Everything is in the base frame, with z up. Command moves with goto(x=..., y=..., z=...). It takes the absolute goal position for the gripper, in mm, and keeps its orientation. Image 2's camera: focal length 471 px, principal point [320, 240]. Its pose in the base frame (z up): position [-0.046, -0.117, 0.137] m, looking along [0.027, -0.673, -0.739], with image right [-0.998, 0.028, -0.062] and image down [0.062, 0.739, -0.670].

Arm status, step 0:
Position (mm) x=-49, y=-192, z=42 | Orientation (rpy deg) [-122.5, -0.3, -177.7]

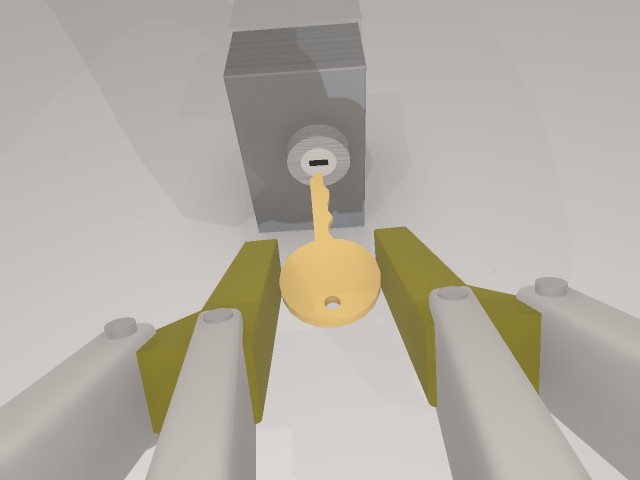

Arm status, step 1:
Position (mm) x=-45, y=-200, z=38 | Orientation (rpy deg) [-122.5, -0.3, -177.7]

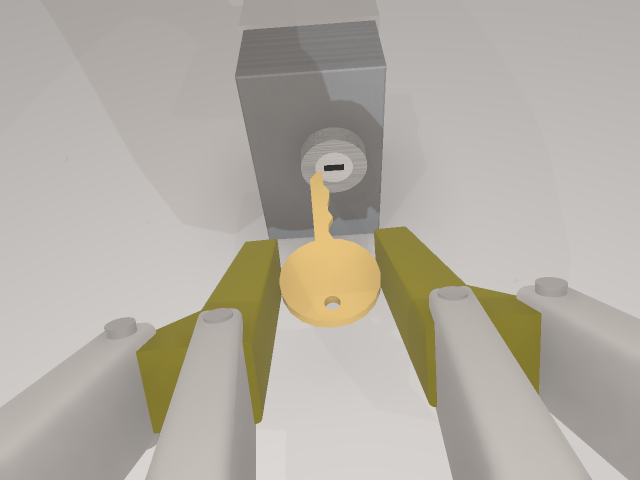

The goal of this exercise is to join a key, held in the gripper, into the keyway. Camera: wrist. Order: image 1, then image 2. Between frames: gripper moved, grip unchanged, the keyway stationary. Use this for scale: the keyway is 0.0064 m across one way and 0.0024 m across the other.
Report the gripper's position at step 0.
x=-49, y=-192, z=42
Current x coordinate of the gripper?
-45 mm
